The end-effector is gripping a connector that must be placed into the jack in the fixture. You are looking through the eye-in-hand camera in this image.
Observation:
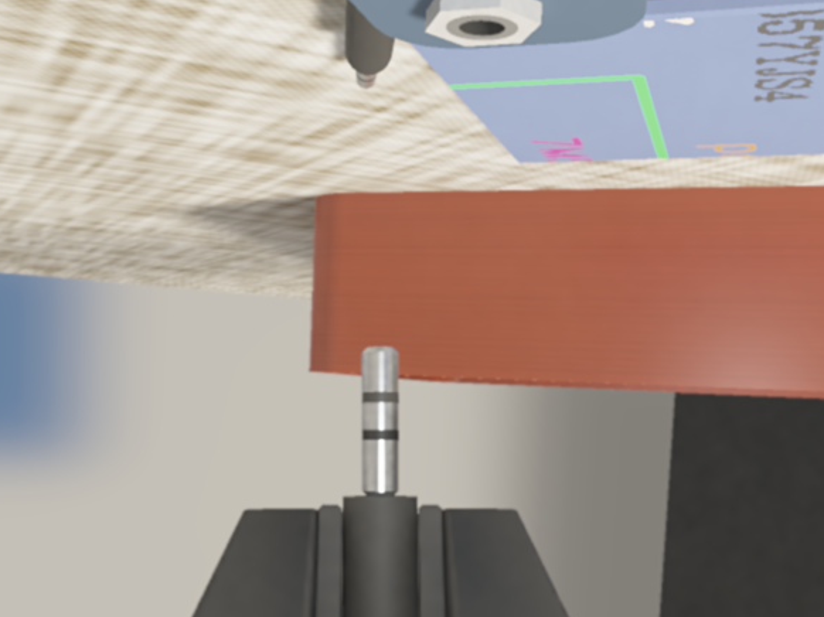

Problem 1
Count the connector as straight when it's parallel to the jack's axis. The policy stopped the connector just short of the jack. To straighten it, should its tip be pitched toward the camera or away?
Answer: Its tip should be pitched toward the camera.
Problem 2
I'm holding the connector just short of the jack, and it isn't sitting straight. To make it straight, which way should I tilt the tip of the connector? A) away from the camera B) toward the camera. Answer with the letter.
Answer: B
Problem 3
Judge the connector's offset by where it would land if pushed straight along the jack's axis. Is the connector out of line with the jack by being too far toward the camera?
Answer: No
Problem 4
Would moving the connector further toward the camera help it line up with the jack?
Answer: Yes
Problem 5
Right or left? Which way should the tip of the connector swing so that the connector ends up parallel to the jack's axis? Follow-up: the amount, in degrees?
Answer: right, 3 deg
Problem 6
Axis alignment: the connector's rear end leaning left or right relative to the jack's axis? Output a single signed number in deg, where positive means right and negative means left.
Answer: 3
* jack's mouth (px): (481, 27)
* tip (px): (380, 348)
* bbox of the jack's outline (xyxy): [458, 19, 505, 35]
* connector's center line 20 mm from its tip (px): (380, 559)
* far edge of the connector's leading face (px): (380, 349)
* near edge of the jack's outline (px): (483, 19)
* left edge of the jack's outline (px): (458, 27)
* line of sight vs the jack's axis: 71 deg
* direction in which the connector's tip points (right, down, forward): [0.00, -1.00, -0.02]
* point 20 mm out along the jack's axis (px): (469, 268)
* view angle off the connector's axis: 84 deg
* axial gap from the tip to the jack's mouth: 27 mm
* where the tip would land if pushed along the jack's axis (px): (392, 55)
